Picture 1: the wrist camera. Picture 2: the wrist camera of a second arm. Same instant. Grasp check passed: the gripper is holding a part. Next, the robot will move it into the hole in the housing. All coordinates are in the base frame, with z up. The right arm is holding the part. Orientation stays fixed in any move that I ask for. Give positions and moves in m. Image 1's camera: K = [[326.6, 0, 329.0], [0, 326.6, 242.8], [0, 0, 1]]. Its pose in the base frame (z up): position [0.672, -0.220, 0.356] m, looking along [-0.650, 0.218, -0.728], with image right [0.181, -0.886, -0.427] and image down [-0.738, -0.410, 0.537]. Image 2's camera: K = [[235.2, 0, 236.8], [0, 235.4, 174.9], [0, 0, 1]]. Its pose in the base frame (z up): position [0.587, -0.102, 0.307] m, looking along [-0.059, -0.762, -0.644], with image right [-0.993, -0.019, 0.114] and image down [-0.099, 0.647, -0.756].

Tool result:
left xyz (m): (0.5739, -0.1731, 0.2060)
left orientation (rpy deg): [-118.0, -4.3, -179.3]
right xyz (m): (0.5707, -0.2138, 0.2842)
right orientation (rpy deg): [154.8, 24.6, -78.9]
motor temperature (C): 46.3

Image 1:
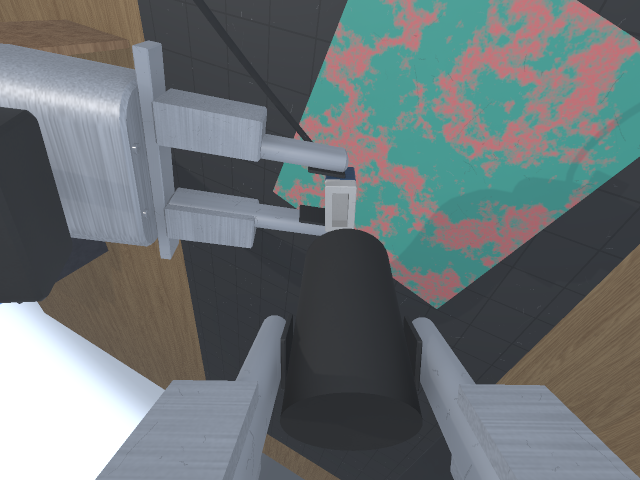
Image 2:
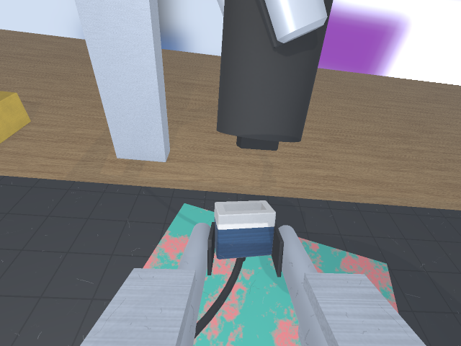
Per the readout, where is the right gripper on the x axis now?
0.5707 m

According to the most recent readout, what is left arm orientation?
[-118.0, -4.3, -179.3]

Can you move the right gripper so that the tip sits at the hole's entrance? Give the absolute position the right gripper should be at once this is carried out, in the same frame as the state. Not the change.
(0.5733, -0.1987, 0.2591)
